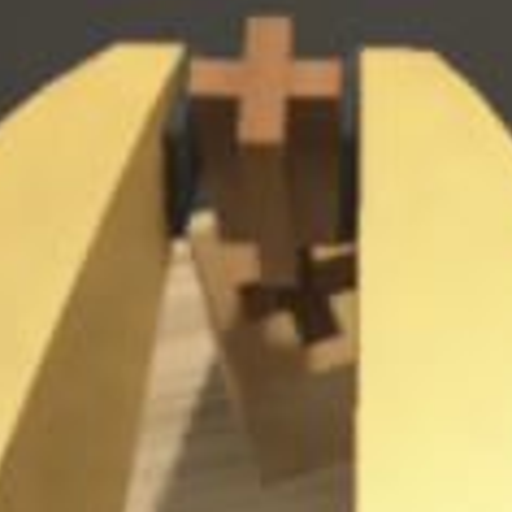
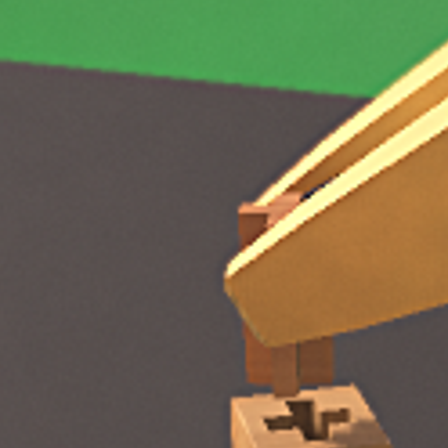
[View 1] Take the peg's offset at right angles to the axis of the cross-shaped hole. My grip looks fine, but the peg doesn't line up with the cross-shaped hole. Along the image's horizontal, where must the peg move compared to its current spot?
To the right of it.
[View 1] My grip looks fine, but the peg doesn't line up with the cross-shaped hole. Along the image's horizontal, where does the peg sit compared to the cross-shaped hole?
To the left of it.
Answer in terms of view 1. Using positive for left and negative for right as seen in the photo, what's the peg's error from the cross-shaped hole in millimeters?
+2 mm
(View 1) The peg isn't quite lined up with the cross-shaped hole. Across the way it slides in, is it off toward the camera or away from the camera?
away
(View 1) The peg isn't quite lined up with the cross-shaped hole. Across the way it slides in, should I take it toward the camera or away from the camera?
toward
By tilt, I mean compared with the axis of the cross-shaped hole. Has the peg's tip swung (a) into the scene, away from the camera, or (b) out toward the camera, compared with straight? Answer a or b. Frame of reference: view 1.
b
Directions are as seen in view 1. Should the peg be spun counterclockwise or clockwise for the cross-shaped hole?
Counterclockwise
